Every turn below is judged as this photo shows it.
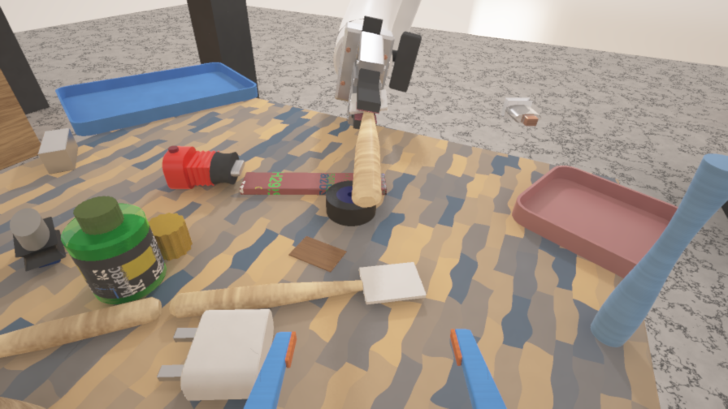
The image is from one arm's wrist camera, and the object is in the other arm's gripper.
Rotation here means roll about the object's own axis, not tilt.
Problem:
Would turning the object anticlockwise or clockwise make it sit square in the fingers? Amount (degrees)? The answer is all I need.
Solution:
19 deg clockwise
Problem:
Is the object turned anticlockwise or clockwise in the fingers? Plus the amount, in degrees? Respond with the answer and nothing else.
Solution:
19 deg anticlockwise
